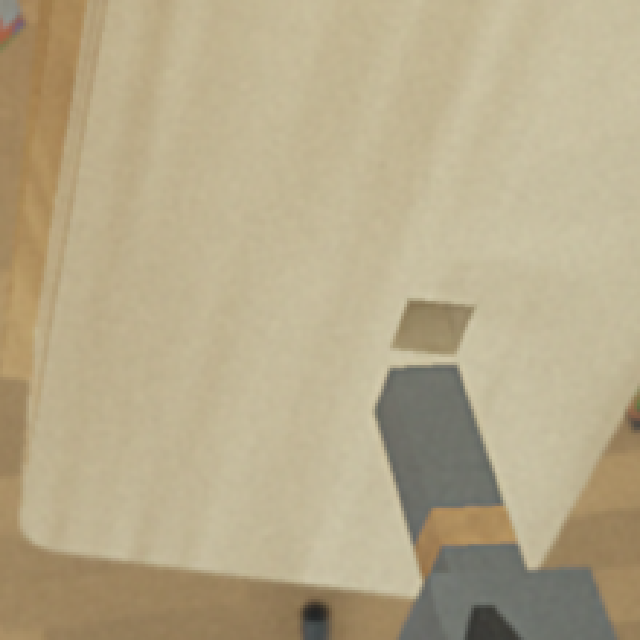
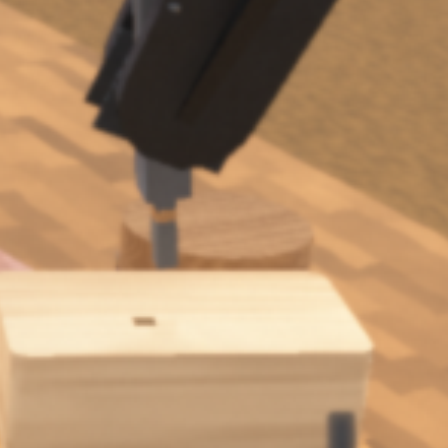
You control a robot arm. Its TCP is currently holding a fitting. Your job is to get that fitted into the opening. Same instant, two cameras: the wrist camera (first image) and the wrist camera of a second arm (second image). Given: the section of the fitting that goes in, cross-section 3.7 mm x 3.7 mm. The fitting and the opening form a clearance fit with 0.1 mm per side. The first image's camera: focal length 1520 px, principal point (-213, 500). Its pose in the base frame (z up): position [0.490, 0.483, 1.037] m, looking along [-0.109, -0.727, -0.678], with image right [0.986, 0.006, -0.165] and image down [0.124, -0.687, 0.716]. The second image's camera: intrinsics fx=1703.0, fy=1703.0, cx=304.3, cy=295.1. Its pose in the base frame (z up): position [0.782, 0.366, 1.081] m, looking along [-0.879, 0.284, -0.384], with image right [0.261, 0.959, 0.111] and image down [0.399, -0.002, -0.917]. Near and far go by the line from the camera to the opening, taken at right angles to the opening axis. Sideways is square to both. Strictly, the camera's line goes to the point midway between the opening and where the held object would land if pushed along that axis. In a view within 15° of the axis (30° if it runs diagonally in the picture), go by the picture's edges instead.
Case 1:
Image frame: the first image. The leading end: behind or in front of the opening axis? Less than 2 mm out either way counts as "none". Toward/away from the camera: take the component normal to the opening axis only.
In front
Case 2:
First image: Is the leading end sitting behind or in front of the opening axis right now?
In front
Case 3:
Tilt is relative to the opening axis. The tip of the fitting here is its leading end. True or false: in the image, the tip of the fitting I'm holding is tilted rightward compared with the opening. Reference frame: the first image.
False
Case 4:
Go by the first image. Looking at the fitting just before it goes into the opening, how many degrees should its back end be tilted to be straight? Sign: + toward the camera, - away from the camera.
+11°
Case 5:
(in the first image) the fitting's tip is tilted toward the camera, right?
yes
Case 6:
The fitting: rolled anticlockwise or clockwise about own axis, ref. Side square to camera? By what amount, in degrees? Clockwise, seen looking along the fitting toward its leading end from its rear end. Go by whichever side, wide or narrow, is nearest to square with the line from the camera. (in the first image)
23° clockwise
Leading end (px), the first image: (414, 386)
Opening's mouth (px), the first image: (432, 327)
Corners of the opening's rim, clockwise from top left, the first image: (408, 298), (476, 305), (455, 356), (389, 348)
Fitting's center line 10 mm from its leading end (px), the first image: (461, 535)
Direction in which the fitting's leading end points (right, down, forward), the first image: [0.00, -0.81, 0.59]
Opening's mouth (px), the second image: (144, 321)
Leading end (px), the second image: (165, 263)
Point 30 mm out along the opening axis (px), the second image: (158, 158)
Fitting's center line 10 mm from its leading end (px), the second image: (163, 213)
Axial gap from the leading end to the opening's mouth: 9.7 mm
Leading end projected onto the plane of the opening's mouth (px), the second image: (160, 314)
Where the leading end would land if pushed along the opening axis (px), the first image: (395, 277)
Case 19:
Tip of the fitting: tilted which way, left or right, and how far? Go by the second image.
5° to the right
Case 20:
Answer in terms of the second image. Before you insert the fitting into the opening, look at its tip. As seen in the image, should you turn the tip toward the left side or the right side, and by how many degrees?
The left side, 5 degrees
